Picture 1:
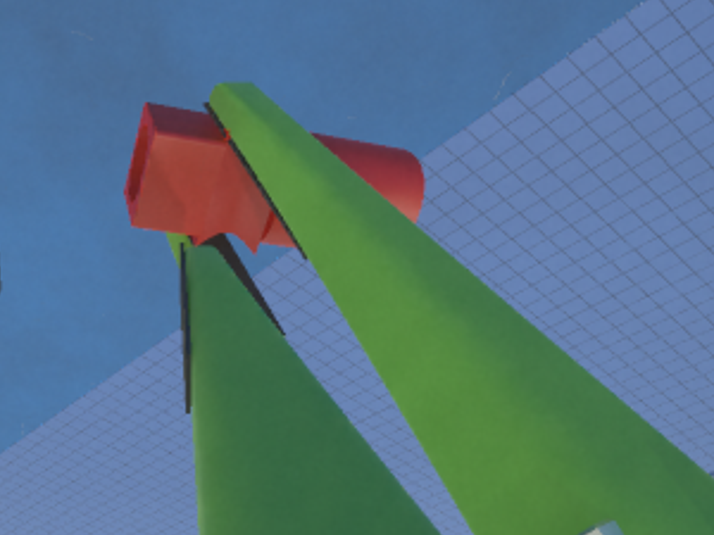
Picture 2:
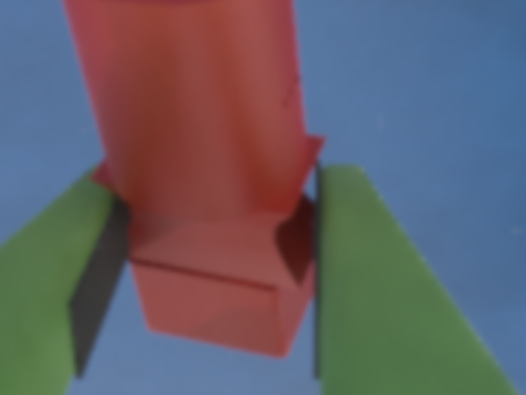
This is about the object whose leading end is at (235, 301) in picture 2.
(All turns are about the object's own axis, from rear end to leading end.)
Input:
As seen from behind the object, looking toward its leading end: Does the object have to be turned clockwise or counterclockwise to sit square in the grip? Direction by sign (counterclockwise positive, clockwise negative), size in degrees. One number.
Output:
+17
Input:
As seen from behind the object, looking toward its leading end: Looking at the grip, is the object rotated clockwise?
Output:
yes
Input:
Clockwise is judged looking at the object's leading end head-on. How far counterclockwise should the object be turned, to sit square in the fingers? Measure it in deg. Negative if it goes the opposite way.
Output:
-17
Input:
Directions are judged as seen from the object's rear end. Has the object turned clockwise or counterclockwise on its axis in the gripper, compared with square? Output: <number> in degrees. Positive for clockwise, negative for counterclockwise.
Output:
+17
